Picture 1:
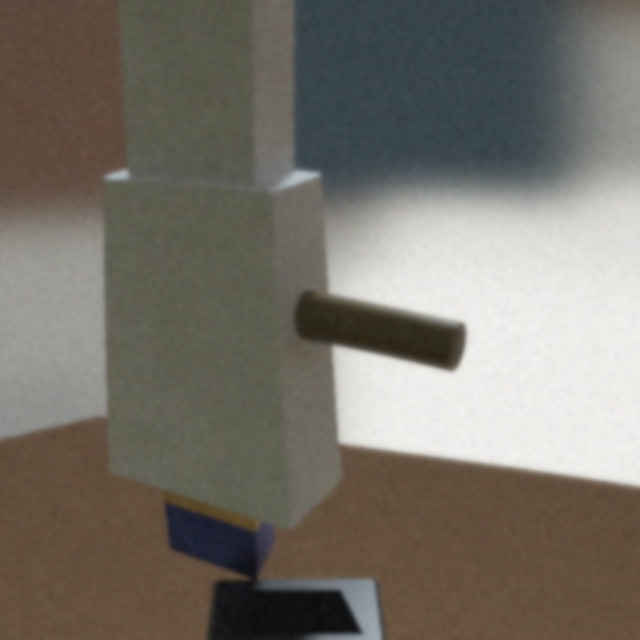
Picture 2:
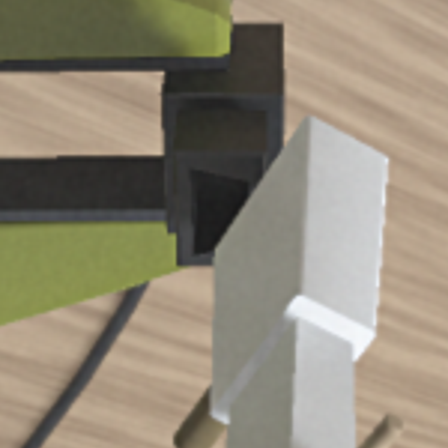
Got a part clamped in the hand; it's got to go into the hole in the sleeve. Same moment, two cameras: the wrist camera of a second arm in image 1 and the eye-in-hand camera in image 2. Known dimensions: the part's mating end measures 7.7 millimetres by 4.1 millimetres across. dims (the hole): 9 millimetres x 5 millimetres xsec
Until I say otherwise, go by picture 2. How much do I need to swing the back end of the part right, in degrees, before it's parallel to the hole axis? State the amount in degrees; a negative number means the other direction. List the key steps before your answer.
Leading end at [300, 164]
30 mm back along its center line: [289, 397]
If it were straight, that would be at [308, 397]
The difference has a component of 19.4 px left
At about 15.47 px/mm, that's 19.4 / 15.47 = 1.3 mm
Its back end leans asin(1.3 / 30) = 2° that way, so its leading end points right
So: 2
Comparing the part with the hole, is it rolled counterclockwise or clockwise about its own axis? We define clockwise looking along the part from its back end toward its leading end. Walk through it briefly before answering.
Across its leading end, its midline runs from [279, 153] to [322, 175]
Matched to the hole, that would run from [276, 163] to [325, 164]
So it's rolled about 30° clockwise
So: Clockwise
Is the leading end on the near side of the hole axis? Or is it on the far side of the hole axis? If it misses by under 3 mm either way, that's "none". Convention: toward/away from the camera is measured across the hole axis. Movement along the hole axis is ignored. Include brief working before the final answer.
Picture 2: leading end at [300, 164], hole at [220, 213]
Picture 1: leading end at [227, 551], hole at [296, 611]
Let g be the gap along the axis, d the offset away from picture 2's camera, and s the offset to the right in picture 2
s ≈ 6.7 mm
In picture 2 it looks -4.5 mm out along the axis: 0.53 g + 0.84 d - 0.05 s = -4.5
In picture 1 it looks 4.4 mm out along the axis: 0.79 g - 0.01 d + 0.62 s = 4.4
Solving: g = 0.2 mm, d = -5.1 mm
So: Near side
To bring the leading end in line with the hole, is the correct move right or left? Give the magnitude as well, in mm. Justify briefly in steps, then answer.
Leading end at [300, 164], hole at [220, 213]
Gap along the axis ≈ 0.3 mm
Pushed straight in, it lands at [300, 162]
Its miss has a component of 79.3 px right
Scale that way ≈ 11.78 px/mm
Offset = 79.3 / 11.78 = 6.7 mm
So: 6.7 mm left
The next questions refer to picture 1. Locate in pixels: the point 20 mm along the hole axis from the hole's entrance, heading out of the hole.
[296, 329]
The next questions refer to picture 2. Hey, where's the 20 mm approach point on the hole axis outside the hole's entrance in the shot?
[211, 358]
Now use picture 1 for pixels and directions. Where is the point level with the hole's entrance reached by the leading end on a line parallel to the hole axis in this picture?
[227, 554]
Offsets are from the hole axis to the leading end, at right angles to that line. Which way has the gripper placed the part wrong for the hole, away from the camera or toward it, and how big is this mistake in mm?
Away from the camera, 7.0 mm.
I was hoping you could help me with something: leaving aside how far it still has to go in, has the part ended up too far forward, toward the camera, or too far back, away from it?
back
